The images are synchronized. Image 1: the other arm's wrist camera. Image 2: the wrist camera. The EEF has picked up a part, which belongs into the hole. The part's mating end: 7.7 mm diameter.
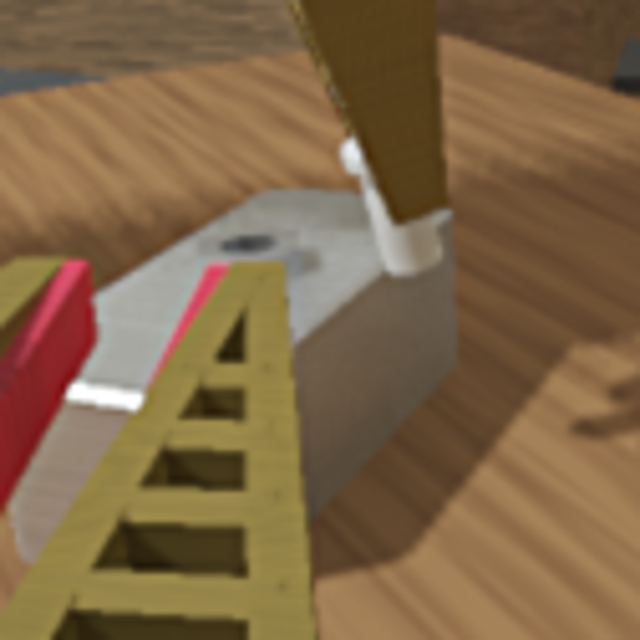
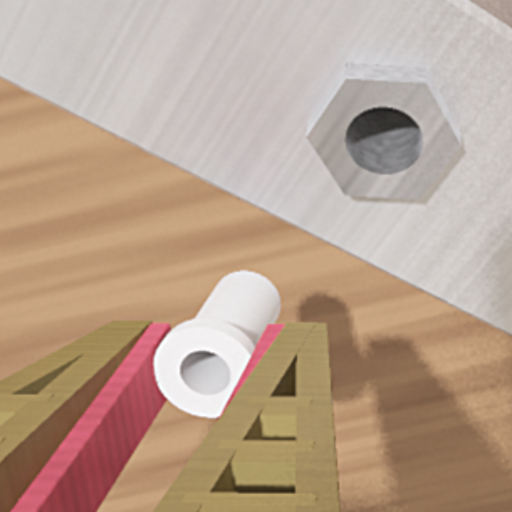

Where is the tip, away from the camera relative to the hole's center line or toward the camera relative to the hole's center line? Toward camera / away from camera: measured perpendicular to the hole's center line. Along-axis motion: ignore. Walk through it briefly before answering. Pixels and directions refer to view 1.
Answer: View 1: tip at (414, 258), hole at (249, 244)
View 2: tip at (247, 301), hole at (384, 141)
Let g be the gap along the axis, d the offset away from view 1's camera, and s the offset to the right in view 1
s ≈ 22.3 mm
In view 1 it looks -3.7 mm out along the axis: 0.95 g + 0.32 d - 0.02 s = -3.7
In view 2 it looks -15.1 mm across the axis (right is positive): 1.0 d - 0.05 s = -15.1
Solving: g = 1.3 mm, d = -14.0 mm
Answer: toward

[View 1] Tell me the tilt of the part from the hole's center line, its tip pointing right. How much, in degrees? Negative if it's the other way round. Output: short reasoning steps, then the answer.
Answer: Tip at (414, 258)
10 mm back along its center line: (395, 192)
If it were straight, that would be at (410, 185)
The difference has a component of 16.4 px left
At about 7.7 px/mm, that's 16.4 / 7.7 = 2.1 mm
Its rear end leans asin(2.1 / 10) = 12° that way, so its tip points right
Answer: 12

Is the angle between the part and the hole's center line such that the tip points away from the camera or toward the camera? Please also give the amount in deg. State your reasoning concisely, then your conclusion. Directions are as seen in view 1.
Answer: If it were straight, the part would be seen about 71° from end-on
It's seen about 63° from end-on
Its rear end leans 71 - 63 = 8° toward the camera, so its tip points away from the camera
Answer: away, 8°

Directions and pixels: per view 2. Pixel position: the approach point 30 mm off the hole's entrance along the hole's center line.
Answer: (378, 317)

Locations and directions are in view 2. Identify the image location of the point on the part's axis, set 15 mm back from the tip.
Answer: (211, 362)

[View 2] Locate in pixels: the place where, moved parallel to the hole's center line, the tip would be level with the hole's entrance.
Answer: (248, 295)

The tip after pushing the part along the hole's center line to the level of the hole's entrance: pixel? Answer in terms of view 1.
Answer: (414, 266)

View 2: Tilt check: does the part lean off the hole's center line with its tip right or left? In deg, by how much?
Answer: right, 9°

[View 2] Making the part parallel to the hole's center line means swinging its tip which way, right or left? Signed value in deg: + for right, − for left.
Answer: -9
